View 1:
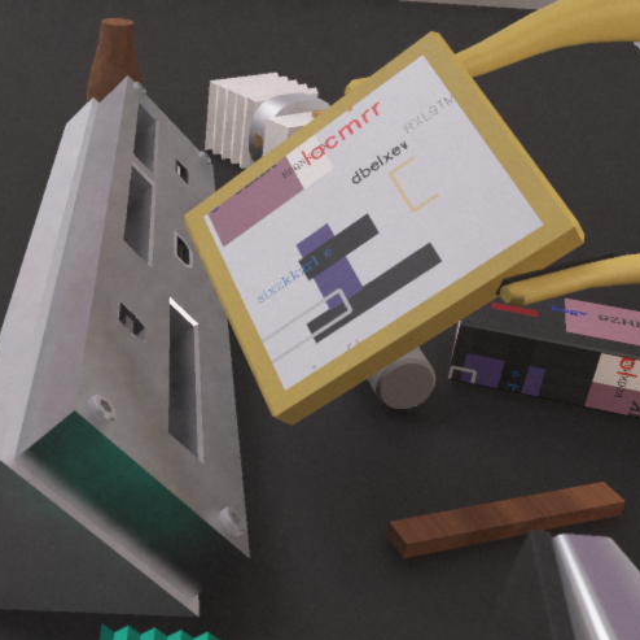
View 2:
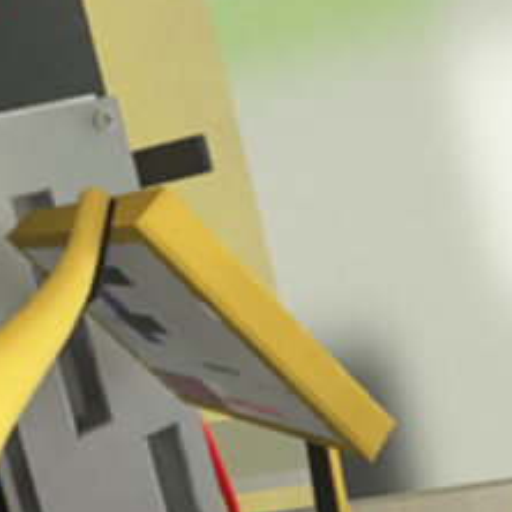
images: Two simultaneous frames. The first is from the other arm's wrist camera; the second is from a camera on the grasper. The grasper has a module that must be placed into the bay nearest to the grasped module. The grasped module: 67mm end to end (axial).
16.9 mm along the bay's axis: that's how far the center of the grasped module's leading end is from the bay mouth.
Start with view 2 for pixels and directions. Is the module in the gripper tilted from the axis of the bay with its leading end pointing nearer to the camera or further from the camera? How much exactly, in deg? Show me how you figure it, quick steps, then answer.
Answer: If it were straight, the module would be seen about 27° from end-on
It's seen about 23° from end-on
Its back end leans 27 - 23 = 4° nearer to the camera, so its leading end points further from the camera
Answer: 4° further
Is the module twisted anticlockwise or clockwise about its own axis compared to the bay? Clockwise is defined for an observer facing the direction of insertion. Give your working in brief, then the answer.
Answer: Across its leading end, its midline runs from (99, 320) to (115, 301)
Matched to the bay, that would run from (96, 314) to (118, 306)
So it's rolled about 32° anticlockwise
Answer: Anticlockwise
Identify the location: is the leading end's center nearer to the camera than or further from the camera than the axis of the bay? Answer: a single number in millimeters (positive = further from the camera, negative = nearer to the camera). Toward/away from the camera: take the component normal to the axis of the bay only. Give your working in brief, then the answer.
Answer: View 2: leading end at (107, 310), bay at (63, 313)
View 1: leading end at (231, 317), bay at (185, 371)
Let g be the gap along the axis, d the offset away from view 2's camera, and s the offset downward in view 2
s ≈ -1.4 mm
In view 2 it looks 9.6 mm out along the axis: 0.41 g + 0.91 d + 0.01 s = 9.6
In view 1 it looks 15.4 mm out along the axis: 0.94 g - 0.01 d + 0.35 s = 15.4
Solving: g = 16.9 mm, d = 2.9 mm
Answer: +2.9
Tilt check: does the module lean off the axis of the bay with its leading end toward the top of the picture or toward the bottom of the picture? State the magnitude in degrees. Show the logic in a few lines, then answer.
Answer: Leading end at (107, 310)
50 mm back along its center line: (221, 325)
If it were straight, that would be at (239, 320)
The difference has a component of 5.7 px toward the bottom of the picture
At about 5.93 px/mm, that's 5.7 / 5.93 = 1.0 mm
Its back end leans asin(1.0 / 50) = 1° that way, so its leading end points toward the top of the picture
Answer: 1° up
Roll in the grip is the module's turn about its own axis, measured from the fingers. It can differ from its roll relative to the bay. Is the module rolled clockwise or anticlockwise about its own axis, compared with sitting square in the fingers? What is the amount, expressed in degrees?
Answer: 0°
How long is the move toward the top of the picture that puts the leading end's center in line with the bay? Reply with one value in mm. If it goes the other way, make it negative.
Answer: -1.4
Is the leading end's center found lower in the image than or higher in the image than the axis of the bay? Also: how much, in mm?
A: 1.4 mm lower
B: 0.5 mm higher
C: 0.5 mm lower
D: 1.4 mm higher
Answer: D
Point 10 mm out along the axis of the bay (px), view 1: (218, 345)
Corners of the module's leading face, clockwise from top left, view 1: (184, 222), (197, 232), (284, 422), (272, 415)
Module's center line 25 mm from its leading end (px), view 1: (327, 251)
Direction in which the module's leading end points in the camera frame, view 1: [-0.78, 0.53, 0.33]
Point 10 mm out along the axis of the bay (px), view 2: (81, 314)
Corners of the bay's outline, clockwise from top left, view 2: (13, 200), (47, 191), (110, 420), (78, 435)
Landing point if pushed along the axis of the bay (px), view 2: (75, 308)
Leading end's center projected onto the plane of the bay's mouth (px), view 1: (175, 362)
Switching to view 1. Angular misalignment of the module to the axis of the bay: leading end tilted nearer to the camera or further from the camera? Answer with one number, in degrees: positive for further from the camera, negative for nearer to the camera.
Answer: -1
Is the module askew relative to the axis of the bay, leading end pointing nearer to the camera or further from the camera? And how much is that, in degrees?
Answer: 1° nearer
